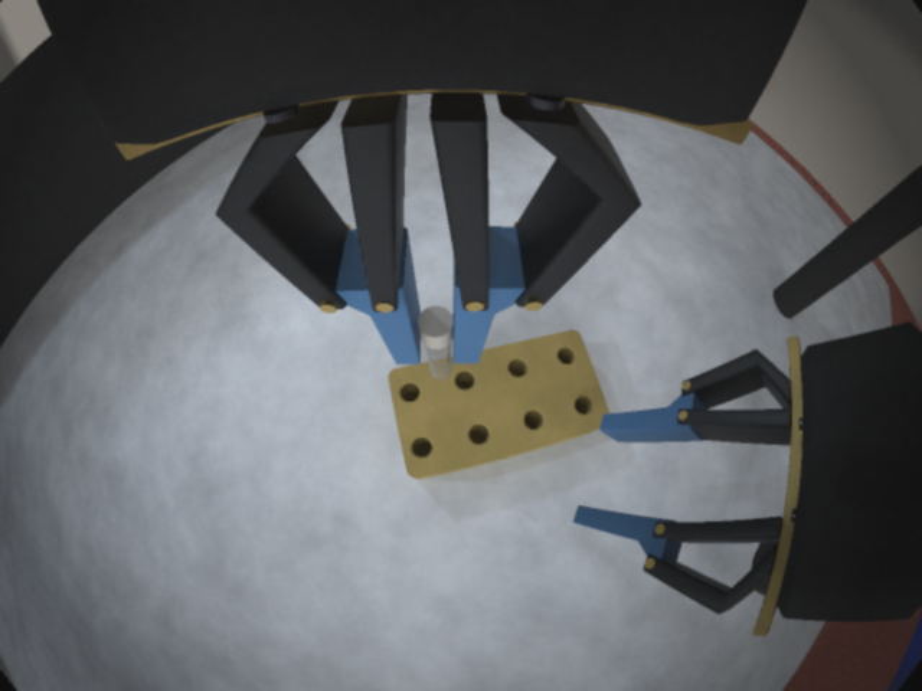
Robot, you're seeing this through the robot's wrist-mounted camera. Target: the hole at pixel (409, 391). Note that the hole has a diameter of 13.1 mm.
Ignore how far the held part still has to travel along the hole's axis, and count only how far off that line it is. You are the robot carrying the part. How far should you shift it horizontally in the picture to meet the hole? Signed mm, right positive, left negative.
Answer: -20.2 mm
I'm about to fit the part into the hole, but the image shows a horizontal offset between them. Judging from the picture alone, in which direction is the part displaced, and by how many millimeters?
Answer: Right, 20.2 mm.
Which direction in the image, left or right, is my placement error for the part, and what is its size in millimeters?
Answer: Right, 20.2 mm
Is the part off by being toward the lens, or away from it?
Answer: Toward the lens, 9.7 mm.
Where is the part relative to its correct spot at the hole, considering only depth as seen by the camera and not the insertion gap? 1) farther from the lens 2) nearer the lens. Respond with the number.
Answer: 2
